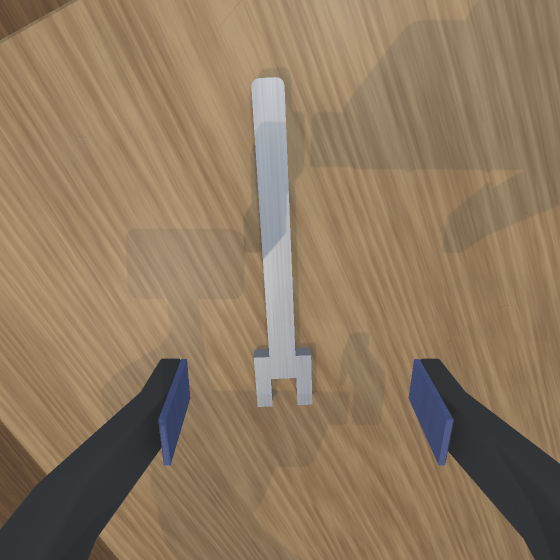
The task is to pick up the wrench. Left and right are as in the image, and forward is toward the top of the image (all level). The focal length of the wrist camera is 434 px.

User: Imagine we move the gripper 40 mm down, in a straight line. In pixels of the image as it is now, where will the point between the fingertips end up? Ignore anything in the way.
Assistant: (296, 332)

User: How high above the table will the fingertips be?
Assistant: 46 mm

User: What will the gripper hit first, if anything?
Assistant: Nothing

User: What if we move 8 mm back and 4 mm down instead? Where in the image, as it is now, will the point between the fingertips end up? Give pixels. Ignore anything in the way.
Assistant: (299, 388)

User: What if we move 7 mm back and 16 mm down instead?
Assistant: (298, 370)

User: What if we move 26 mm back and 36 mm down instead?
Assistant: (295, 380)

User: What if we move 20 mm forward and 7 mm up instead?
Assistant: (301, 345)
